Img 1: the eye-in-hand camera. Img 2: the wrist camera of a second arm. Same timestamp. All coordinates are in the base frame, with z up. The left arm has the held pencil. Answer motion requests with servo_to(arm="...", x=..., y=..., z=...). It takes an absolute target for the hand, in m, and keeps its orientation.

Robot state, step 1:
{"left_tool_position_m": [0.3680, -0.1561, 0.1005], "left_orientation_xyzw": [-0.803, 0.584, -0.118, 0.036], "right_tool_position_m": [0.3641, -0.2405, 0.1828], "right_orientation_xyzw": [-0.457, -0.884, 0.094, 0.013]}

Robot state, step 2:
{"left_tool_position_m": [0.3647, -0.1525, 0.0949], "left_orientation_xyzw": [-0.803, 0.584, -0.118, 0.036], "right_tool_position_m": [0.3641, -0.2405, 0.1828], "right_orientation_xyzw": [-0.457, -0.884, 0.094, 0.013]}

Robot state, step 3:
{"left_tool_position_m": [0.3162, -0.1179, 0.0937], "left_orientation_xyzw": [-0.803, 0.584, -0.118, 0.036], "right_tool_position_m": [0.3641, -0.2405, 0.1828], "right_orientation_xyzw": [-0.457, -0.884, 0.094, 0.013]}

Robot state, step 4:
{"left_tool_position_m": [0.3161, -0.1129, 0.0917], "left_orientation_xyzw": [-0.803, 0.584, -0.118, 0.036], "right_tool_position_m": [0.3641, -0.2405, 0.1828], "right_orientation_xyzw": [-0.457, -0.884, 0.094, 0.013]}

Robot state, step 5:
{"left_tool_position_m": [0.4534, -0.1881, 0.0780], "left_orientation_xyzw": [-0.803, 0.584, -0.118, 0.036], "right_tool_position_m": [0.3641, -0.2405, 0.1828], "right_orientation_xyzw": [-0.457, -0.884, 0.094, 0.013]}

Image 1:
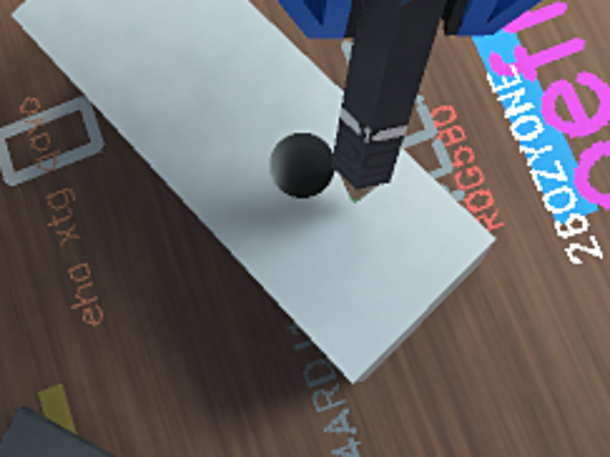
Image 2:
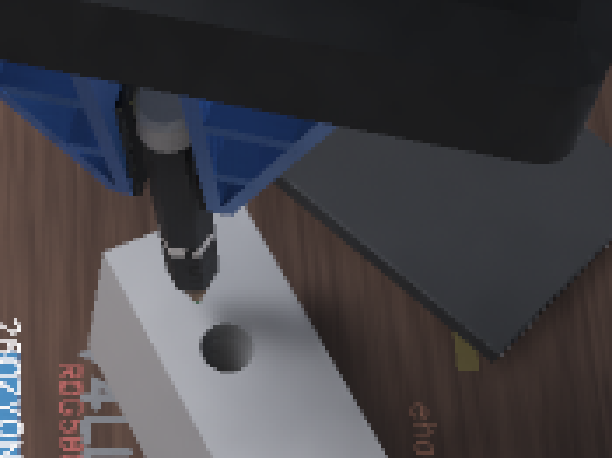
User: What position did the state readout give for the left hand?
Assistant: [0.4534, -0.1881, 0.0780]

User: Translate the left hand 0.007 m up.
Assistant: servo_to(arm="left", x=0.4534, y=-0.1881, z=0.0850)

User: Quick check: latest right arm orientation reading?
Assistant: [-0.457, -0.884, 0.094, 0.013]

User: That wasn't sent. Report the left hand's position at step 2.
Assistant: [0.3647, -0.1525, 0.0949]
